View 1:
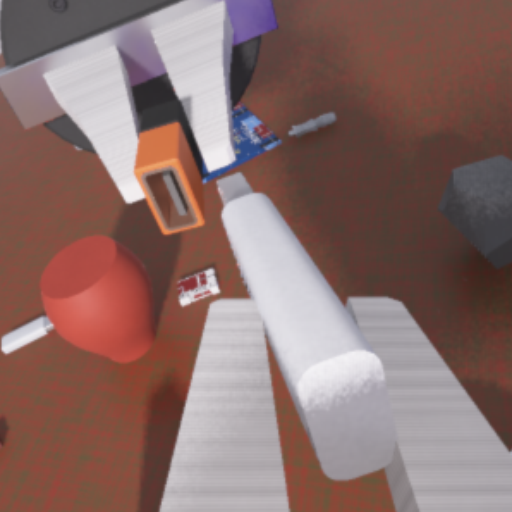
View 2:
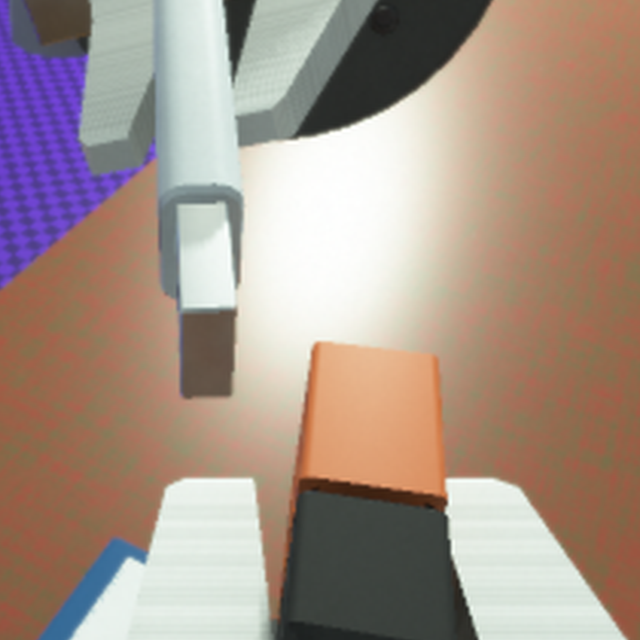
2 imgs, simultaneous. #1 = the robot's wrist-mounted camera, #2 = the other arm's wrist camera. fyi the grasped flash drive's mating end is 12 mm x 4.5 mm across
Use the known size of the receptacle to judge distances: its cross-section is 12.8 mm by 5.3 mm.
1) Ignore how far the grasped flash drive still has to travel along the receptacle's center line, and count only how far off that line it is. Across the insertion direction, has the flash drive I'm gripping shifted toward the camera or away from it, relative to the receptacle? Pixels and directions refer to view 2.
It has shifted away from the camera.
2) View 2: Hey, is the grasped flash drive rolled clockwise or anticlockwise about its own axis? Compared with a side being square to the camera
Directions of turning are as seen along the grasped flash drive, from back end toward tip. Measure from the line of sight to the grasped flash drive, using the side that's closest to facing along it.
anticlockwise
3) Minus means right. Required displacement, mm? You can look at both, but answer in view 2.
-12.3 mm
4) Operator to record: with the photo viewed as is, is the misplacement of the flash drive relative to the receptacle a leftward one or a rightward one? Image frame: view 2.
Leftward
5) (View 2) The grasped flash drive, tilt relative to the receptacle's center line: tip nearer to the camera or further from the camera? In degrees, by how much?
12° further
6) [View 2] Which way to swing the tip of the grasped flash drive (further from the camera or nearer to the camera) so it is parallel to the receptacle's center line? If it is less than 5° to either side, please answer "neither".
nearer
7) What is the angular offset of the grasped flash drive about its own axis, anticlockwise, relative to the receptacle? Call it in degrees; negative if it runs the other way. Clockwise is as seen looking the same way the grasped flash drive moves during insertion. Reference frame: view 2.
-1
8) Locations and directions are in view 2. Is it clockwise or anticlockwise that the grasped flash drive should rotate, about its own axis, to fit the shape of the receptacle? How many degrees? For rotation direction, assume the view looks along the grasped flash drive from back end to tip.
1° anticlockwise
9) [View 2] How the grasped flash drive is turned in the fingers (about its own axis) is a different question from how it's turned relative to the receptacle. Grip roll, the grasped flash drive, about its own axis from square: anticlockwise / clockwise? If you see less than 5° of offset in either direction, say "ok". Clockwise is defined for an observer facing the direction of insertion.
anticlockwise
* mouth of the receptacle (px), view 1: (170, 199)
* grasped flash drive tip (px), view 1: (238, 206)
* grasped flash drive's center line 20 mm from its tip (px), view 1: (269, 265)
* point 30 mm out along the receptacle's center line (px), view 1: (163, 332)
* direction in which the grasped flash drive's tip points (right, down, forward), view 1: [-0.12, -0.39, 0.91]
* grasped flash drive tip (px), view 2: (207, 357)
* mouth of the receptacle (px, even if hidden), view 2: (359, 426)
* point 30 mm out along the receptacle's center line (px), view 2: (366, 214)
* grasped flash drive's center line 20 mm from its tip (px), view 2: (197, 190)
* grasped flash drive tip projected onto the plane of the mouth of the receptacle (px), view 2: (195, 410)
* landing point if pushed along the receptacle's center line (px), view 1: (235, 185)
